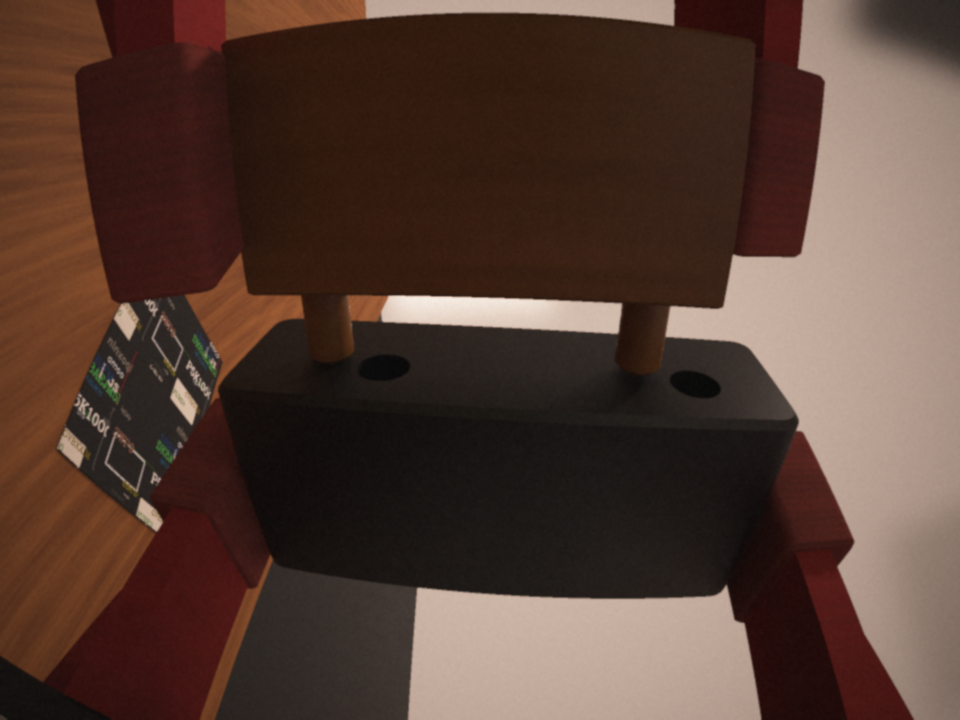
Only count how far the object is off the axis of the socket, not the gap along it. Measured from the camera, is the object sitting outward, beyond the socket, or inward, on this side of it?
Outward

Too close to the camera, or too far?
Too far.

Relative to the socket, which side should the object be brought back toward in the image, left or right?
Right

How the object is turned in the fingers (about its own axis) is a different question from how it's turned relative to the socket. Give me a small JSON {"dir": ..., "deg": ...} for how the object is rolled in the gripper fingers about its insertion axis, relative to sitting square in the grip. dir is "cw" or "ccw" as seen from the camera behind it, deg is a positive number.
{"dir": "cw", "deg": 16}

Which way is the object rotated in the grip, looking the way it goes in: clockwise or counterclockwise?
clockwise

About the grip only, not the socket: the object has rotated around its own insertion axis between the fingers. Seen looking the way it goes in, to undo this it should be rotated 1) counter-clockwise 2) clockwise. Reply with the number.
1
